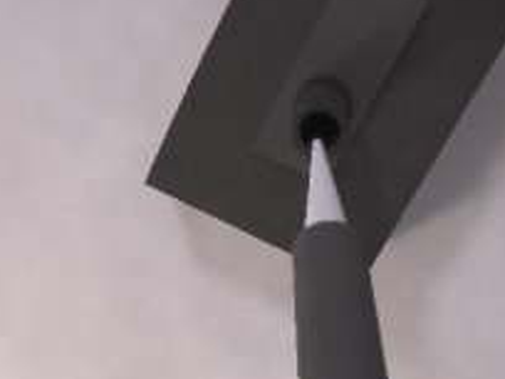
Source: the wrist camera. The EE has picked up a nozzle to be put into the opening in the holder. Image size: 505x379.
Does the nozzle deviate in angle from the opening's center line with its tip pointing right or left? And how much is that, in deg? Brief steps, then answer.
Tip at (317, 142)
50 mm back along its center line: (329, 252)
If it were straight, that would be at (311, 189)
The difference has a component of 17.2 px right
At about 4.7 px/mm, that's 17.2 / 4.7 = 3.7 mm
Its tail end leans asin(3.7 / 50) = 4° that way, so its tip points left
Answer: Left, 4°

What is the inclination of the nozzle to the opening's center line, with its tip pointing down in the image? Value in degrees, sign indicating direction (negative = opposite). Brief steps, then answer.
Tip at (317, 142)
50 mm back along its center line: (329, 252)
If it were straight, that would be at (311, 189)
The difference has a component of 66.8 px down in the image
At about 4.46 px/mm, that's 66.8 / 4.46 = 15.0 mm
Its tail end leans asin(15.0 / 50) = 17° that way, so its tip points up in the image
Answer: -17

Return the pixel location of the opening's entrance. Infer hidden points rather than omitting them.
(319, 131)

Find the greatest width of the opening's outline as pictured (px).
41 px

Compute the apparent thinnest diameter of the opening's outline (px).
40 px

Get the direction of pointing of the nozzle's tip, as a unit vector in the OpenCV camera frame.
[-0.07, -0.70, 0.71]

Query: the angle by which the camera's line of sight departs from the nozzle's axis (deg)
29°

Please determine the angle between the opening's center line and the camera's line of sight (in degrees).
10°

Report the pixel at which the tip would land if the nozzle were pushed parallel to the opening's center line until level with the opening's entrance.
(319, 129)
